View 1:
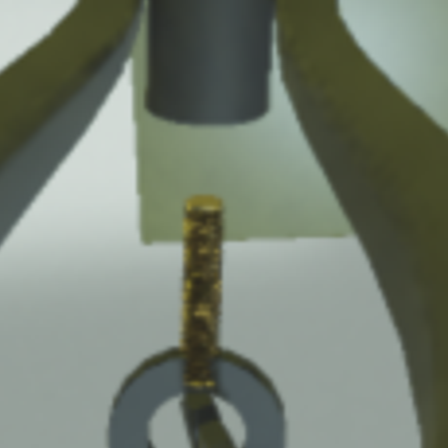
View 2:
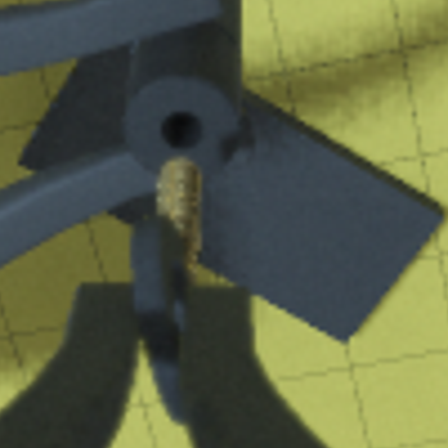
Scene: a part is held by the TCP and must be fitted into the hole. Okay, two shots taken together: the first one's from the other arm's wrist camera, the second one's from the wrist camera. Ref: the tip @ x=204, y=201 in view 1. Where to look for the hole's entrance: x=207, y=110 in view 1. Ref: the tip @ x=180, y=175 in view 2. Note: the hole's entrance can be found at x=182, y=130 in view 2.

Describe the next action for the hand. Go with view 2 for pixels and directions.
It's lined up and straight, so push it straight in.

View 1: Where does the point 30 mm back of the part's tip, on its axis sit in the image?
x=197, y=437

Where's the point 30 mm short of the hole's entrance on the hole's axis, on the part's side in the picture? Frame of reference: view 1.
x=199, y=351

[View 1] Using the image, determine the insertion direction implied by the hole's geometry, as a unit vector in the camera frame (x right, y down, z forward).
[0.04, -0.99, -0.17]

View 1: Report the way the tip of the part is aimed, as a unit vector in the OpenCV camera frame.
[0.04, -0.99, -0.17]

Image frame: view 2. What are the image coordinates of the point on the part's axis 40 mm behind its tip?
x=169, y=380

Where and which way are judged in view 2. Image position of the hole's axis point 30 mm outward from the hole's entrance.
x=175, y=263

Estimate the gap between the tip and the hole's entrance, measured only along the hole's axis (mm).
11.1 mm

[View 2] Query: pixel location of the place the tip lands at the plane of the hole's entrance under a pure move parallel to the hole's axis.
x=182, y=130

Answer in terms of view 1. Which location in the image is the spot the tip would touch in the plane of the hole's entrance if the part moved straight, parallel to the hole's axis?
x=207, y=110

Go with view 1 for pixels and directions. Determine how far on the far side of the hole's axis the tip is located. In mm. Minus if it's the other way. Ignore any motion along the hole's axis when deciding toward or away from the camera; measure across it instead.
0.0
